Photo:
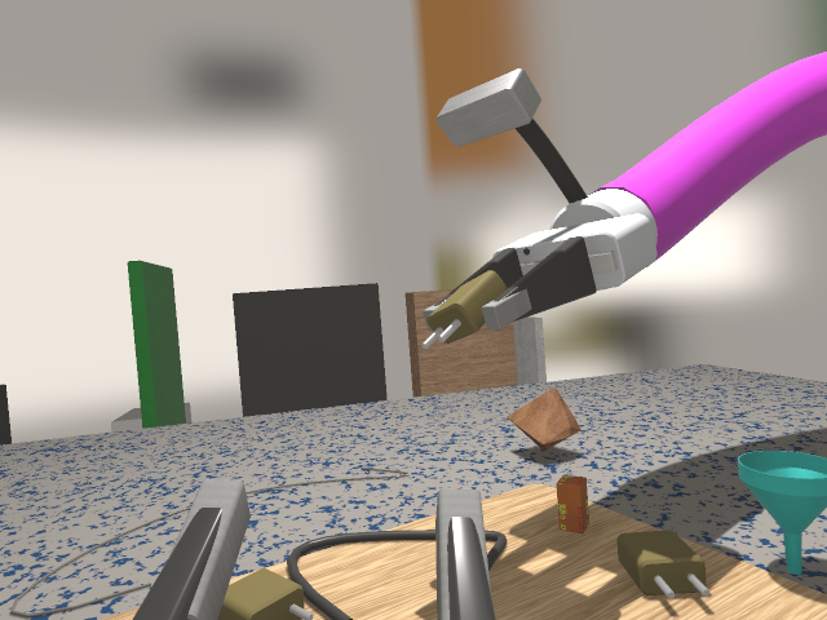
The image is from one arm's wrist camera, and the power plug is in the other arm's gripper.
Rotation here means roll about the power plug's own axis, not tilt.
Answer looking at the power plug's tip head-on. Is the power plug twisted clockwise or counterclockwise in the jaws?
Counterclockwise

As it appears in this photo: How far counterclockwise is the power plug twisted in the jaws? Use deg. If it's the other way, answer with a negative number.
17

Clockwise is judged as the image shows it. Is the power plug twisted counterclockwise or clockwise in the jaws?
Counterclockwise
